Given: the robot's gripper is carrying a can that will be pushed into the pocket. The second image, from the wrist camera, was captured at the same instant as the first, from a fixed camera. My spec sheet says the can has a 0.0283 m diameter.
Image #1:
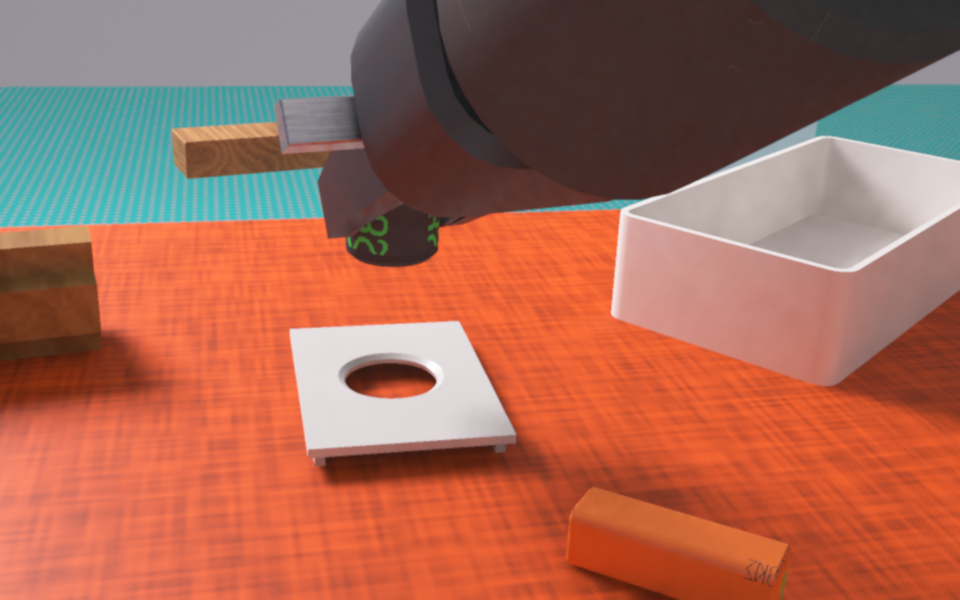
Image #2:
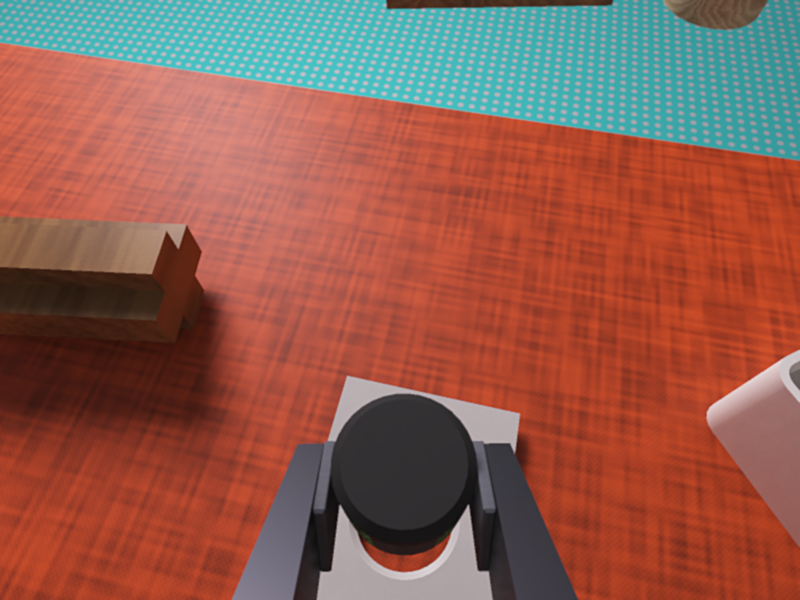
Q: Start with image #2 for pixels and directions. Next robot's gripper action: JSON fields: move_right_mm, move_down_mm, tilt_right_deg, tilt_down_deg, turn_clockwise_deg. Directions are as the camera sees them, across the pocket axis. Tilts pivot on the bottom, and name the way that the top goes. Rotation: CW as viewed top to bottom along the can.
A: {"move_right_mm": 0.0, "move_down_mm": 0.5, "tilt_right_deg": 0, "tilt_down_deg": 0, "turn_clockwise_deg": 0}
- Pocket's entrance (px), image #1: (391, 374)
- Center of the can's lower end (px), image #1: (392, 253)
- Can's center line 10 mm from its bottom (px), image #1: (392, 222)
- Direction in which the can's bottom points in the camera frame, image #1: [-0.04, 0.93, 0.37]
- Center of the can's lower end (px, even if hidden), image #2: (404, 490)
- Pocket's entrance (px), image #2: (404, 517)
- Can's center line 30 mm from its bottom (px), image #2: (403, 460)
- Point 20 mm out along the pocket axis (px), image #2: (404, 506)
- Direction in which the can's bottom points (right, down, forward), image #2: [0.01, 0.50, 0.87]
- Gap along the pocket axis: 40.8 mm
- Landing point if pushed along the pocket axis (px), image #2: (404, 515)
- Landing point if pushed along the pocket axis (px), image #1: (390, 374)
